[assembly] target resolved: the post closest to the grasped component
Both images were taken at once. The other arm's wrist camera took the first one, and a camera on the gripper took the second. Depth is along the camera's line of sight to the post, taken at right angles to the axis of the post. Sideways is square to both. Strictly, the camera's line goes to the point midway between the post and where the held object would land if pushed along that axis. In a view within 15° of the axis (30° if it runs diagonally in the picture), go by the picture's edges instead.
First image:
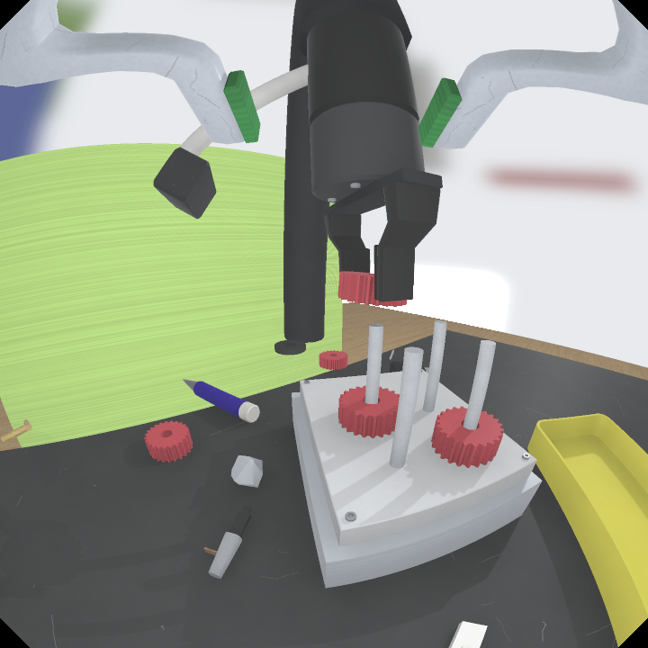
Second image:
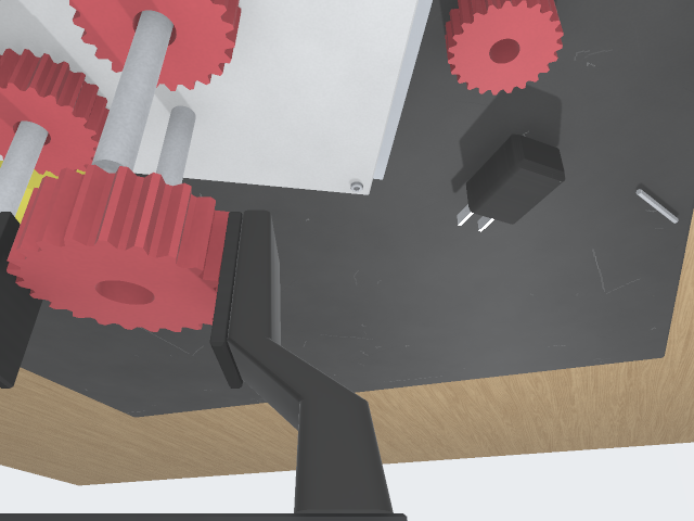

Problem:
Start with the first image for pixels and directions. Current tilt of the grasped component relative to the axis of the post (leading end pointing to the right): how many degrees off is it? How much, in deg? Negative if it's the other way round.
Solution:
-4
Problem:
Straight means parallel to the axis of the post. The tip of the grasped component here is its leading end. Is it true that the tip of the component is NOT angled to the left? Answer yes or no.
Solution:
no
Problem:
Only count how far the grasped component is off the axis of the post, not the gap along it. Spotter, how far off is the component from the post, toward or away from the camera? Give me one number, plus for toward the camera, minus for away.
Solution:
-8.2 mm
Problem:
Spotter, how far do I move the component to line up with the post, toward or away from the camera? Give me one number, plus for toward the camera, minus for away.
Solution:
+8.2 mm
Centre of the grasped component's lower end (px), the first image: [372, 299]
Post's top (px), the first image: [376, 325]
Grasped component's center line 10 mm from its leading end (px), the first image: [374, 282]
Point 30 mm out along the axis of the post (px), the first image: [378, 270]
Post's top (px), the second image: [111, 172]
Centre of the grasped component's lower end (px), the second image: [141, 227]
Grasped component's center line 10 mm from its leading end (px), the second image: [130, 272]
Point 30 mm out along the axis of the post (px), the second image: [72, 300]
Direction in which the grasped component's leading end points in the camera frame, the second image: [0.05, -0.88, 0.47]
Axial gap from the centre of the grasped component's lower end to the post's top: 12.7 mm
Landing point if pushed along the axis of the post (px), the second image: [154, 177]
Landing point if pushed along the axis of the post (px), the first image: [371, 321]
